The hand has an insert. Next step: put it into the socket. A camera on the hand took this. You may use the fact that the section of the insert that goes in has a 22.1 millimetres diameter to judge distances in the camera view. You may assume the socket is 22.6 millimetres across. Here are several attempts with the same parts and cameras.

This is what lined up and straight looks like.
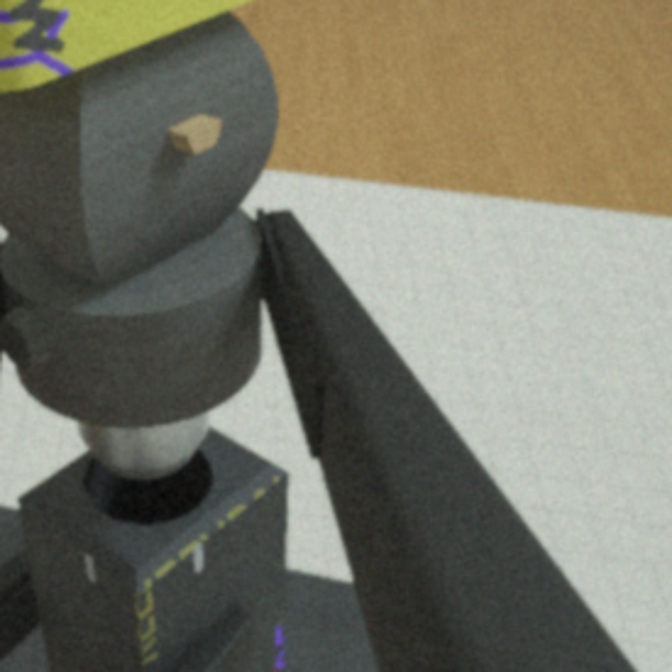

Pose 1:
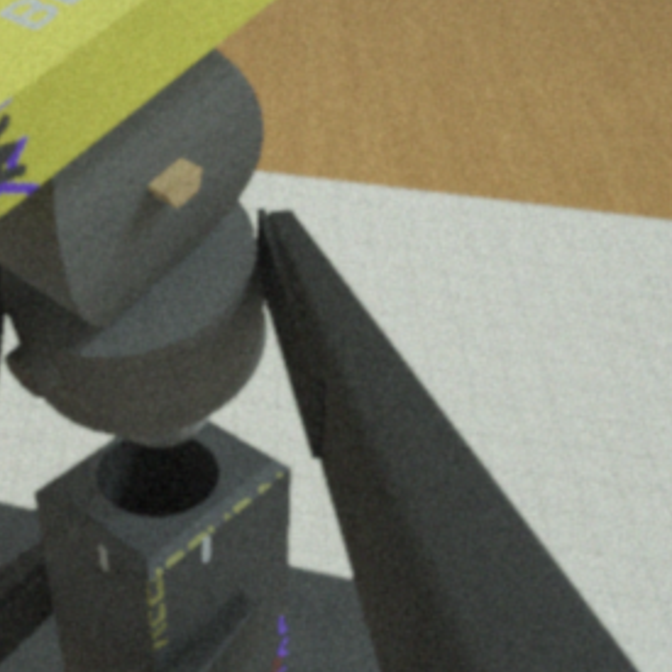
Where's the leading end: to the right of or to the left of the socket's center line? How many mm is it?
right, 1.9 mm

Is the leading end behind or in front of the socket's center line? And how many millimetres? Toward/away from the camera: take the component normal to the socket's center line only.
behind, 2.1 mm

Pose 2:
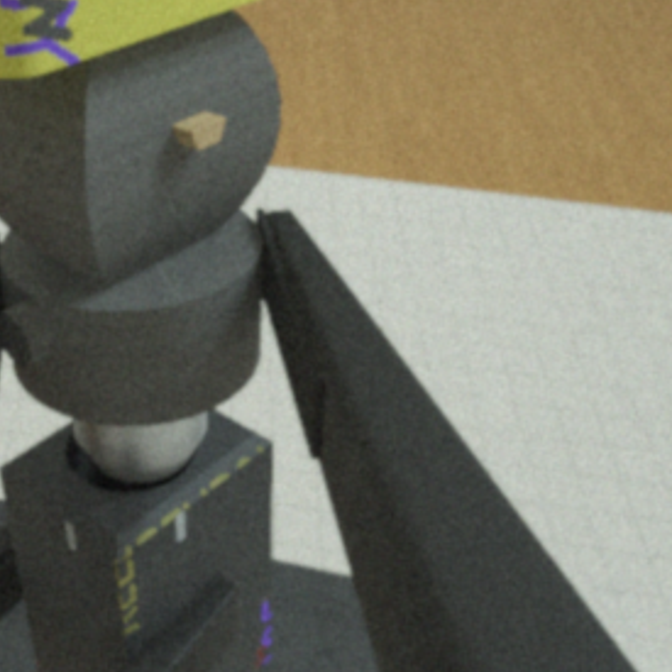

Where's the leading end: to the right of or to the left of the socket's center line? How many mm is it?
right, 1.8 mm

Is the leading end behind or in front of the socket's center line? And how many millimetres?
in front, 2.3 mm
